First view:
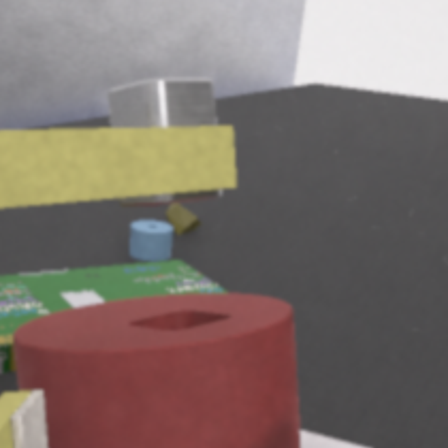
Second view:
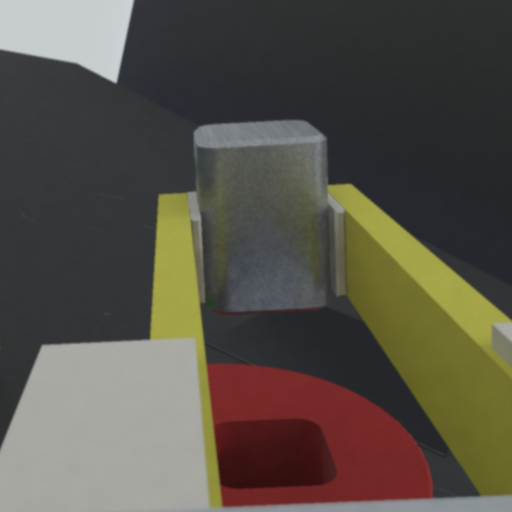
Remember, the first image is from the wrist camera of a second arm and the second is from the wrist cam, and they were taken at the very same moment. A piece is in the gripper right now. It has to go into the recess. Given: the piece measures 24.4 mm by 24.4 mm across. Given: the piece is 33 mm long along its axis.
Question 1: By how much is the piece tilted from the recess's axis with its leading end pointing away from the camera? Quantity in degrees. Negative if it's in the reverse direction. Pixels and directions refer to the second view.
0
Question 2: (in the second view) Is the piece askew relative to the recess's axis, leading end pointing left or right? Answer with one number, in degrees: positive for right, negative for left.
0
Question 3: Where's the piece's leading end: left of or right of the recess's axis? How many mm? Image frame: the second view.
0.0 mm
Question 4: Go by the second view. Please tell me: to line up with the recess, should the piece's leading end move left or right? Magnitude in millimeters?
0.0 mm
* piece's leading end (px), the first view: [170, 202]
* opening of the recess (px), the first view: [179, 320]
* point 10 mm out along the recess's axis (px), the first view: [176, 287]
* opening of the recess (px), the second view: [269, 451]
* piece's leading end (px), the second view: [262, 291]
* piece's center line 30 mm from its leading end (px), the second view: [257, 147]
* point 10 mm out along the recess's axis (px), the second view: [267, 406]
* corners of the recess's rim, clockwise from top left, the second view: [206, 422], [317, 417], [342, 484], [213, 490]
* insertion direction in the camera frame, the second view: [0.06, 0.99, 0.15]
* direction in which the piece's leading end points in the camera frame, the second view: [0.06, 0.99, 0.15]
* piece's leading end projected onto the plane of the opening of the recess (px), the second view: [269, 450]
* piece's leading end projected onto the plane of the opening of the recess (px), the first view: [180, 319]
